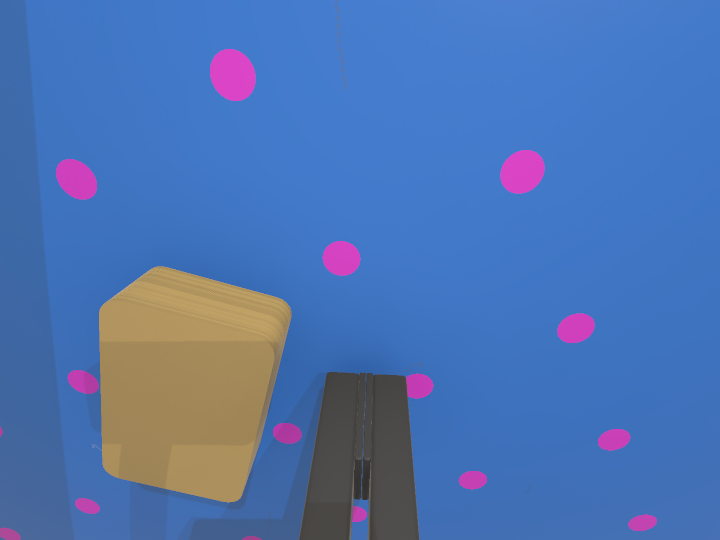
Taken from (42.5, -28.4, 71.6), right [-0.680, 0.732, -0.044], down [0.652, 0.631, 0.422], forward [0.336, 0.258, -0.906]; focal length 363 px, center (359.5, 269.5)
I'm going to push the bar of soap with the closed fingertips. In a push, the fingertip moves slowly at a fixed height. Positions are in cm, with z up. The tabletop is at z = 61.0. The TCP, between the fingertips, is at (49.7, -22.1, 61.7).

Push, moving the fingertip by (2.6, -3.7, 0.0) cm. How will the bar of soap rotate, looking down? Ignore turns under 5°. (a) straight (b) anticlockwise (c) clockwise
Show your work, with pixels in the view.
The push goes from (365, 393) to (238, 375).
In the view, it goes mostly left.
The center of mass is at (196, 391). Projected to the push's height, it's at (201, 381).
The push's line passes above the center of mass.
Pushing left, above the center of mass, turns it counterclockwise.
Answer: b
